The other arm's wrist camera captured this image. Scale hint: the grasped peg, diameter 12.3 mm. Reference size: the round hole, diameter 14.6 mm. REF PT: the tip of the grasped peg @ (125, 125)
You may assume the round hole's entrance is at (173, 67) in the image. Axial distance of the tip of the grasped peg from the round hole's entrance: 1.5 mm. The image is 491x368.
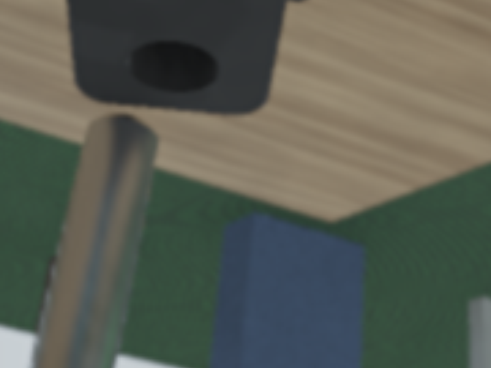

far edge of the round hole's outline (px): (169, 91)
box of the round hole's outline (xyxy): [127, 40, 219, 92]
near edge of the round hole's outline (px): (177, 41)
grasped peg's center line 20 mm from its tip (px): (100, 238)
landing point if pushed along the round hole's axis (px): (126, 117)
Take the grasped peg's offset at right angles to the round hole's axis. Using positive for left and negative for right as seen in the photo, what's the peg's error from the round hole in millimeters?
+6.6 mm
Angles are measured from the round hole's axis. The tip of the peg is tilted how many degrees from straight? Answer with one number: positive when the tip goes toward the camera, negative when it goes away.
+3°
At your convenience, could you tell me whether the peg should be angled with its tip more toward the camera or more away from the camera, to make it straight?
Away
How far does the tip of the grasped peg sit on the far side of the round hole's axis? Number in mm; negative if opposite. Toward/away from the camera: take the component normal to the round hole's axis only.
17.2
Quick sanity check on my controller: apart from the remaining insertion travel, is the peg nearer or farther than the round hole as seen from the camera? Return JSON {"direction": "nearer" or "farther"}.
{"direction": "farther"}
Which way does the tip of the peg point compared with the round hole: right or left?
Right
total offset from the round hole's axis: 18.4 mm
